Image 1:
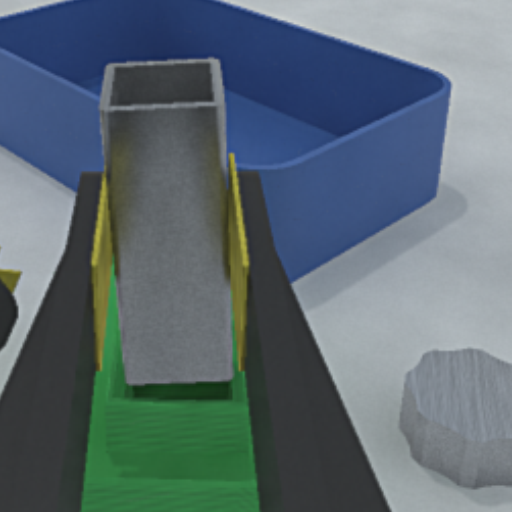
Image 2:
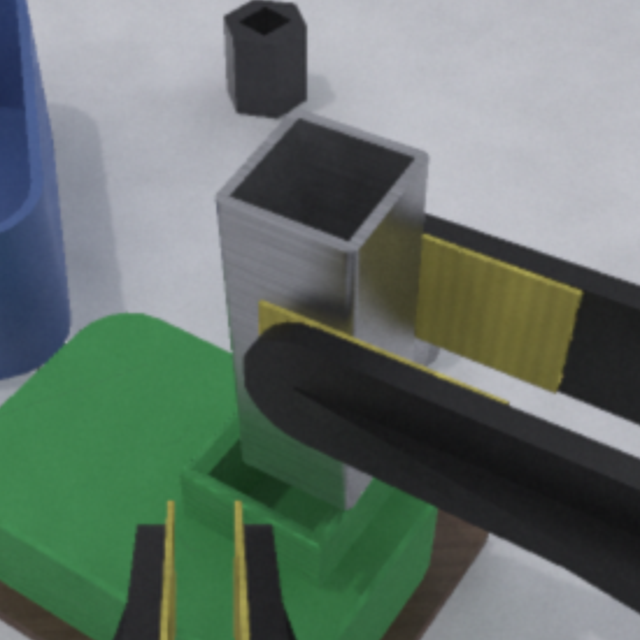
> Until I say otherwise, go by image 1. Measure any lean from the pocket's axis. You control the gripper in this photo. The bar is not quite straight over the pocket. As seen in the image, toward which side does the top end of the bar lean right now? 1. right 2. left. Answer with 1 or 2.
2
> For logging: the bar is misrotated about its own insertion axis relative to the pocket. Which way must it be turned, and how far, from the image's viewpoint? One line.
clockwise 2 degrees
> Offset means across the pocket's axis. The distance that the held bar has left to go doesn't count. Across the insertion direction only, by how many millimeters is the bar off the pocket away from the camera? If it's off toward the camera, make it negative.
-5.9 mm
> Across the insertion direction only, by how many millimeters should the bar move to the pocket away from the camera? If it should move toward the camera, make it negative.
+5.9 mm
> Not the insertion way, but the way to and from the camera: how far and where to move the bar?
5.9 mm farther from the camera
